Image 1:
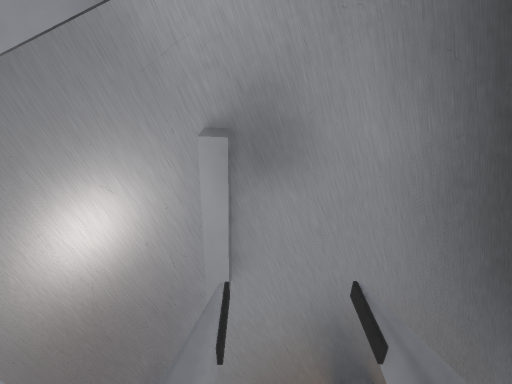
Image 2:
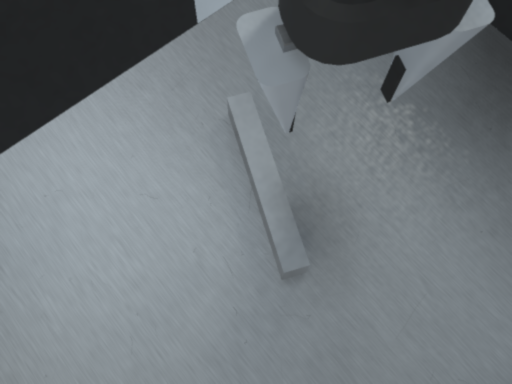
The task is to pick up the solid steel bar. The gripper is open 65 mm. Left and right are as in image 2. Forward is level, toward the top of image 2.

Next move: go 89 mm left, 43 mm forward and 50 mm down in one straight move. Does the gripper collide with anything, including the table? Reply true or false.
false
